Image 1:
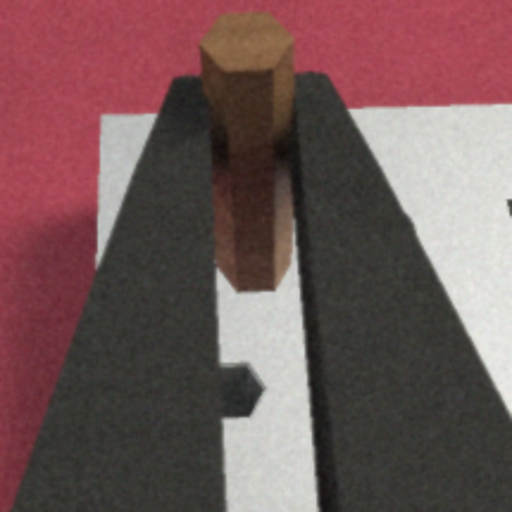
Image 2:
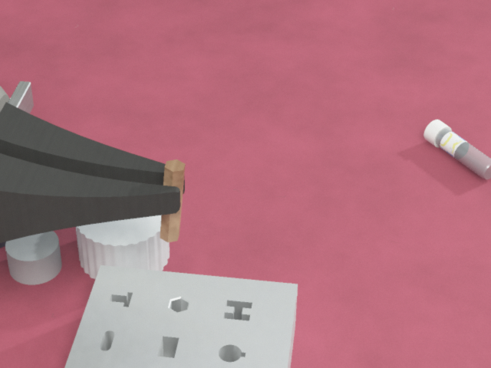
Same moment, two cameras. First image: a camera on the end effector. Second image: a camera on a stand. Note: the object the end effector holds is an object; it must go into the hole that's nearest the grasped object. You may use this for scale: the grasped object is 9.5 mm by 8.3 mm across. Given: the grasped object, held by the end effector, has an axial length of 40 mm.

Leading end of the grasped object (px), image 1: (254, 264)
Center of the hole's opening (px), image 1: (233, 390)
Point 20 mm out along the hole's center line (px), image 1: (235, 334)
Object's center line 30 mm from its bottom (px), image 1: (248, 104)
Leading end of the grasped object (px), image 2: (169, 236)
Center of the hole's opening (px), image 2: (178, 304)
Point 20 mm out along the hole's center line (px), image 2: (177, 274)
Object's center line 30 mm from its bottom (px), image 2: (173, 183)
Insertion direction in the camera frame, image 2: [-0.01, 0.79, 0.61]
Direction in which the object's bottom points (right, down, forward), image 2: [-0.10, 0.81, 0.58]
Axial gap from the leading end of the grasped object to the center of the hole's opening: 45.1 mm
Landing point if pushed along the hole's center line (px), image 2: (172, 306)
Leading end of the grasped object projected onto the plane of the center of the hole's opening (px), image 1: (245, 406)
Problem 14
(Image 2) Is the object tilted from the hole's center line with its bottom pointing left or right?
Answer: Left
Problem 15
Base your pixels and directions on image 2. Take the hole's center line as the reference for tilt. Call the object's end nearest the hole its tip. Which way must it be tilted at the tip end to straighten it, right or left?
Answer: right
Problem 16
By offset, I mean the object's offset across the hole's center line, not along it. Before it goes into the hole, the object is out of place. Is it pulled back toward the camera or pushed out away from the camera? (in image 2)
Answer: Pulled back
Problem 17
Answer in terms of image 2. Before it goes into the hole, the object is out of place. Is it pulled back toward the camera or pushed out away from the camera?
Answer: Pulled back
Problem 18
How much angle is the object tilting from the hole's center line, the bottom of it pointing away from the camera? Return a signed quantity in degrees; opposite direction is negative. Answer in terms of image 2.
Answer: -1.5
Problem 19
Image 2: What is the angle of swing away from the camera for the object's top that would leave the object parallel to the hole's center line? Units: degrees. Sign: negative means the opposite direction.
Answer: -1.5
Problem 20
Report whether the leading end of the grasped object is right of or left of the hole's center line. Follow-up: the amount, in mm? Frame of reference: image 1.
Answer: Right, 2.1 mm
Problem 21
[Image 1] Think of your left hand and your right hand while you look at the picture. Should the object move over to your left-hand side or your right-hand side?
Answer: It should move over to the left-hand side.
